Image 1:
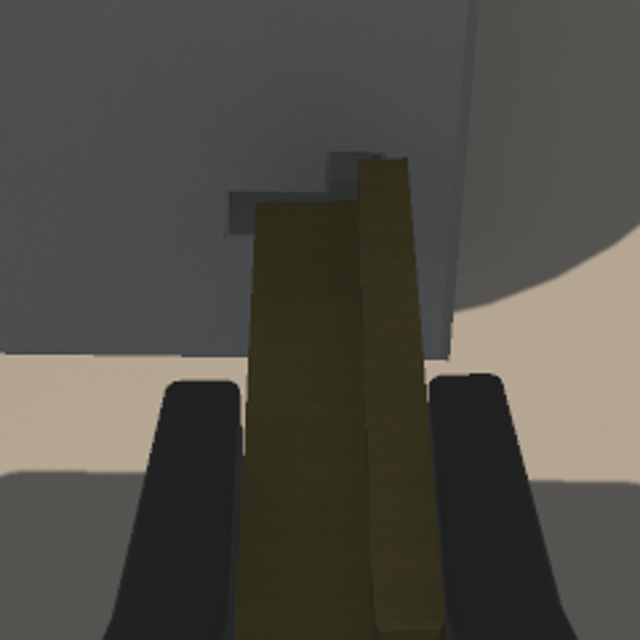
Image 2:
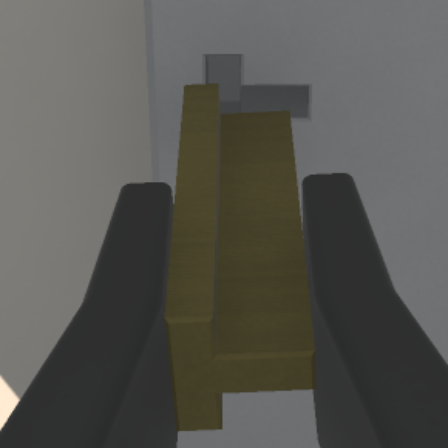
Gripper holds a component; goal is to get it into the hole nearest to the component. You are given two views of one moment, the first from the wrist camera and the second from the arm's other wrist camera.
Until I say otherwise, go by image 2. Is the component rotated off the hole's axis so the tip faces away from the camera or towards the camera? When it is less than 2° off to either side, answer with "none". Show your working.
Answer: If it were straight, the component would be seen about 27° from end-on
It's seen about 27° from end-on
Its back end leans 27 - 27 = 0°
Answer: none

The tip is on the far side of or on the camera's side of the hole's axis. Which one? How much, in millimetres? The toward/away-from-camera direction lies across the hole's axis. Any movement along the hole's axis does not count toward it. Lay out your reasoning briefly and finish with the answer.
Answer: Image 2: tip at [239, 127], hole at [257, 103]
Image 1: tip at [331, 219], hole at [303, 217]
Let g be the gap along the axis, d the offset away from image 2's camera, and s the offset to the right in image 2
s ≈ -2.7 mm
In image 2 it looks 3.3 mm out along the axis: 0.43 g + 0.9 d + 0.02 s = 3.3
In image 1 it looks 0.2 mm out along the axis: 0.6 g - 0.8 d = 0.2
Solving: g = 3.2 mm, d = 2.2 mm
Answer: 2.2 mm to the far side

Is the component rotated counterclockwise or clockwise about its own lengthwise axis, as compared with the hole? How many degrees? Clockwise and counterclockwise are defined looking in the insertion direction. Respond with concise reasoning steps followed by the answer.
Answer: Across its tip, its midline runs from [191, 129] to [287, 125]
Matched to the hole, that would run from [191, 127] to [287, 127]
So it's rolled about 3° counterclockwise
Answer: 3° counterclockwise
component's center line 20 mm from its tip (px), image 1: [333, 358]
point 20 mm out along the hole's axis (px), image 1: [302, 353]
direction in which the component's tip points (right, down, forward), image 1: [-0.03, -0.43, 0.90]
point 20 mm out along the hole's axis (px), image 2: [260, 170]
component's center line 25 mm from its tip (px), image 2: [240, 218]
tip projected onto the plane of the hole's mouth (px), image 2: [239, 117]
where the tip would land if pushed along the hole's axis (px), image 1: [331, 199]

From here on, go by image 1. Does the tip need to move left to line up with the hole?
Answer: yes
